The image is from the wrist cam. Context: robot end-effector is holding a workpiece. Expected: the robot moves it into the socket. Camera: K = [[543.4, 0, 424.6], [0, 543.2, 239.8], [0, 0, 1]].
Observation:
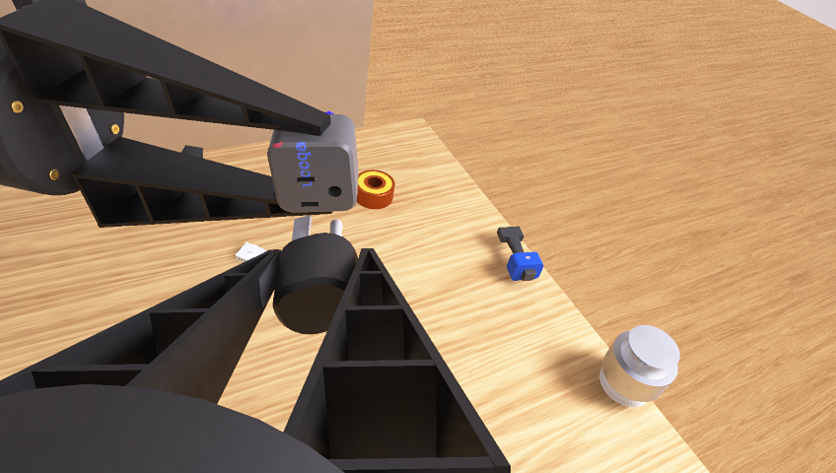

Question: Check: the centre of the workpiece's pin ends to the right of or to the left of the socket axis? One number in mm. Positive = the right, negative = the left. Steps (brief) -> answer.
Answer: Tip at (321, 227), socket at (320, 191)
Gap along the axis ≈ 17.1 mm
Pushed straight in, it lands at (325, 199)
Its miss has a component of 5.8 px to the right
Scale that way ≈ 2.49 px/mm
Offset = 5.8 / 2.49 = 2.3 mm
So: 2.3

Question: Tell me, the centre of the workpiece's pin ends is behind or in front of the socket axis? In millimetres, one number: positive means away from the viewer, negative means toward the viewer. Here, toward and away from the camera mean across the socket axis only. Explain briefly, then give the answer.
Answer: Tip at (321, 227), socket at (320, 191)
Gap along the axis ≈ 17.1 mm
Pushed straight in, it lands at (325, 199)
Its miss has a component of 7.3 px away from the viewer
Scale that way ≈ 1.91 px/mm
Offset = 7.3 / 1.91 = 3.8 mm
So: 3.8

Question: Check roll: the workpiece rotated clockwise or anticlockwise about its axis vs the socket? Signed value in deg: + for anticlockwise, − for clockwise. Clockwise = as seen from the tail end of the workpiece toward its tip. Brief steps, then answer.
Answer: Across its tip, its midline runs from (301, 232) to (341, 222)
Matched to the socket, that would run from (300, 228) to (342, 226)
So it's rolled about 14° anticlockwise
So: 14

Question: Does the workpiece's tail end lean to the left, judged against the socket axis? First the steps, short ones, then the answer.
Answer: Tip at (321, 227)
30 mm back along its center line: (318, 279)
If it were straight, that would be at (314, 284)
The difference has a component of 3.3 px to the right
At about 2.93 px/mm, that's 3.3 / 2.93 = 1.1 mm
Its tail end leans asin(1.1 / 30) = 2° that way, so its tip points to the left
So: no

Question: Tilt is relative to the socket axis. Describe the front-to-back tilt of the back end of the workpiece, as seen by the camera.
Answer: Leaning toward the camera

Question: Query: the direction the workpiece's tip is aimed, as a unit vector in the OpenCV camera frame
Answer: [-0.11, -0.61, 0.78]

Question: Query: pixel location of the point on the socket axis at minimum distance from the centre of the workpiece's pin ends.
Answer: (316, 219)
